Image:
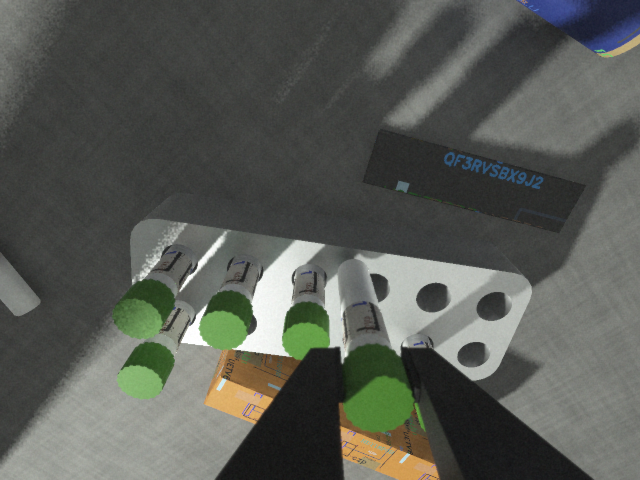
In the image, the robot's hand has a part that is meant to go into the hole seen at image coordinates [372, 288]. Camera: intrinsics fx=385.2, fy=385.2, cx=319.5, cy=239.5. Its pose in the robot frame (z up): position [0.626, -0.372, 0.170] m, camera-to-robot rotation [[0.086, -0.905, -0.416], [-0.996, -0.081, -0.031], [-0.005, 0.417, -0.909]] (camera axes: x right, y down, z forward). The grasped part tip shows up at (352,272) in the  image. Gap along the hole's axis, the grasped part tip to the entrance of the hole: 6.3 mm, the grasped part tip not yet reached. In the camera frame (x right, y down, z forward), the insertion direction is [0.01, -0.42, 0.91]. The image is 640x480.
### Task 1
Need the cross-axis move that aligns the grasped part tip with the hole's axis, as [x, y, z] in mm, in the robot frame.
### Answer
[-10.4, -9.9, 0.0]

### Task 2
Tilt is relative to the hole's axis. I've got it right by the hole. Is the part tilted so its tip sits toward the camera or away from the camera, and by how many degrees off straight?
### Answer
Tip away from the camera, 5°

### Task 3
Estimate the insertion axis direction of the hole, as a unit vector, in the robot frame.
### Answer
[0.00, 0.00, -1.00]

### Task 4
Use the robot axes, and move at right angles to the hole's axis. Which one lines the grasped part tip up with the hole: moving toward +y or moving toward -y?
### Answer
-y

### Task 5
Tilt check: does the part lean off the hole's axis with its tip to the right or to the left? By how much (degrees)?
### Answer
1° left

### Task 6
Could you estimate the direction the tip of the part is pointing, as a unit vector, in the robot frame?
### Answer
[-0.09, 0.00, -1.00]

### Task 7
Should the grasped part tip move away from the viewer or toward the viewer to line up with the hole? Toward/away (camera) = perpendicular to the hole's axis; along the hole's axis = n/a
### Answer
away

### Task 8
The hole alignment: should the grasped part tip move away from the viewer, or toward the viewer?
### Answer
away

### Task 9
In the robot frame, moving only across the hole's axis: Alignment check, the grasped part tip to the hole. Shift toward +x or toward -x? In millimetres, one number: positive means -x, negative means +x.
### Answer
10.4
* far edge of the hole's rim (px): (374,303)
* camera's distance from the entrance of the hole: 16.3 cm
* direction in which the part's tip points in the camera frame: [0.00, -0.33, 0.94]
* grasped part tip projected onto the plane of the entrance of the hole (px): (351,265)
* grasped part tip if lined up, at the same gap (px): (374,297)
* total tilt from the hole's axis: 5°
